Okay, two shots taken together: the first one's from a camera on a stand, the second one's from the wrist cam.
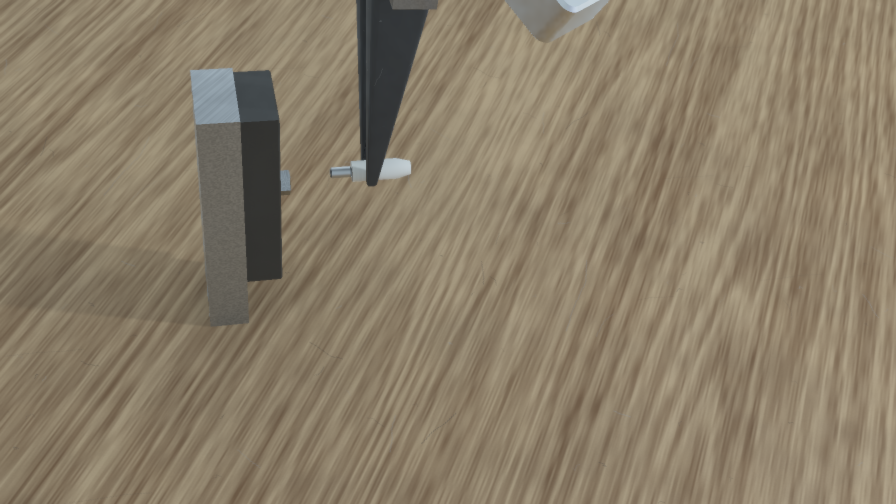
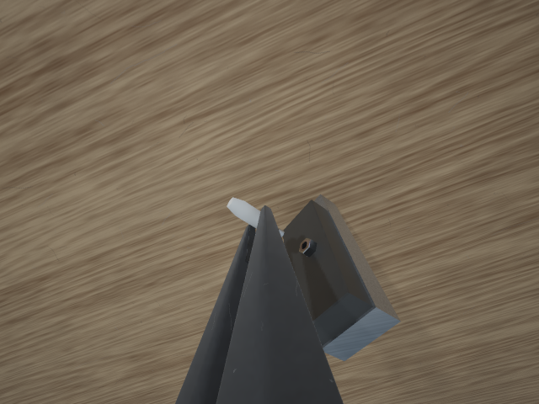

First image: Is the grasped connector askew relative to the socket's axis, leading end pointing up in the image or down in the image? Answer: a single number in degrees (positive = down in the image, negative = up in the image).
0
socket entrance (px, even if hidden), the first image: (289, 182)
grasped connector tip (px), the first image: (329, 173)
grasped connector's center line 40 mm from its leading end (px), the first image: (408, 167)
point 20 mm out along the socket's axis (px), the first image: (329, 179)
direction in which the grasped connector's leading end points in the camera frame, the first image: [-0.98, 0.08, -0.17]
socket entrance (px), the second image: (304, 245)
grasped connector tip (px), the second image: (282, 234)
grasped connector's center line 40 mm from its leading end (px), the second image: (231, 202)
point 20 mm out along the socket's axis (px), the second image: (281, 231)
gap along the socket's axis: 0.0200 m
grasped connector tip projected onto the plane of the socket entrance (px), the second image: (305, 249)
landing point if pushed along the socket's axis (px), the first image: (289, 175)
